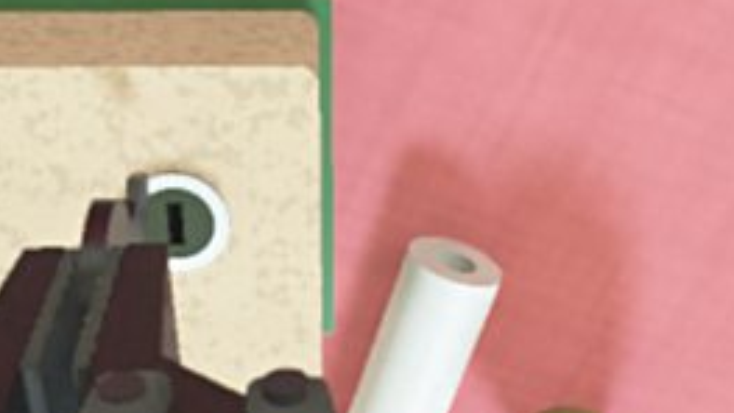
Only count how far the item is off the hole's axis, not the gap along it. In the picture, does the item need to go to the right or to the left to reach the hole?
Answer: It needs to go to the right.
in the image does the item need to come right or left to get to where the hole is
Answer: right
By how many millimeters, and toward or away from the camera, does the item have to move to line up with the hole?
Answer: 9 mm away from the camera.
